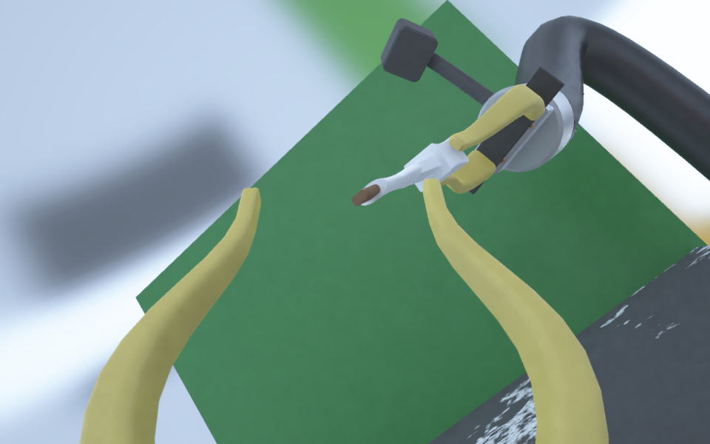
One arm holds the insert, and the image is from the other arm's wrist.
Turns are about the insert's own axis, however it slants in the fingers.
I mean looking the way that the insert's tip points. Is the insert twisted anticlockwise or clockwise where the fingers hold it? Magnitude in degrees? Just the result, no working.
anticlockwise, 15°
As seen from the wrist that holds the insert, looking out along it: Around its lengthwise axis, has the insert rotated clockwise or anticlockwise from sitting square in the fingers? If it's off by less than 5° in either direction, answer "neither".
anticlockwise
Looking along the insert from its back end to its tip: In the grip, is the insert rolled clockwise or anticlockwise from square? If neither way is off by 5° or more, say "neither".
anticlockwise
